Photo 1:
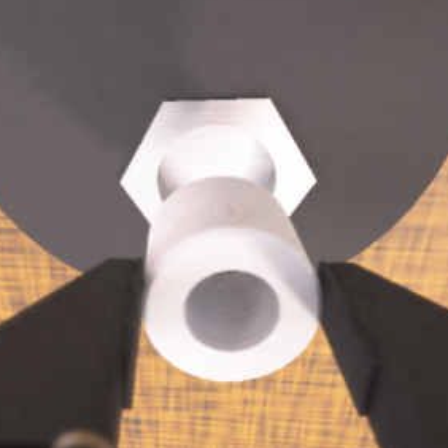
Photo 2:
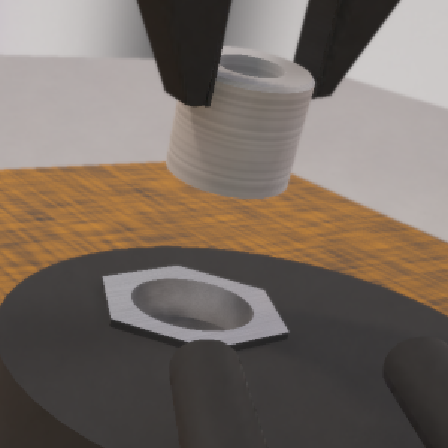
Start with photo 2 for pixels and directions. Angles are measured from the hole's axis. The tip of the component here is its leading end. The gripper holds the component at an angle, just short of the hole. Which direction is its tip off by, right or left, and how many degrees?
Left, 2 degrees
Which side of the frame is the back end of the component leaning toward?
Right
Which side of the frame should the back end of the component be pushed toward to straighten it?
Left
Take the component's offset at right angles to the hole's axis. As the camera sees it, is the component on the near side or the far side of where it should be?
the near side
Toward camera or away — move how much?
3.5 mm away from the camera.
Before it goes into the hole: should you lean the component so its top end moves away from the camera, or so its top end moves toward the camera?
away
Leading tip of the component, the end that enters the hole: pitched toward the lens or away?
Away
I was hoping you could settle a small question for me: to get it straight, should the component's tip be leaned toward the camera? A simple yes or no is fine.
Yes
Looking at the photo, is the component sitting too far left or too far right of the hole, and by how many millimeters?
Too far right, 2.6 mm
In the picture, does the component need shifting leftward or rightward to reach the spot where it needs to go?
It needs shifting leftward.
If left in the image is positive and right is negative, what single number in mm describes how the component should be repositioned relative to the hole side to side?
+2.6 mm
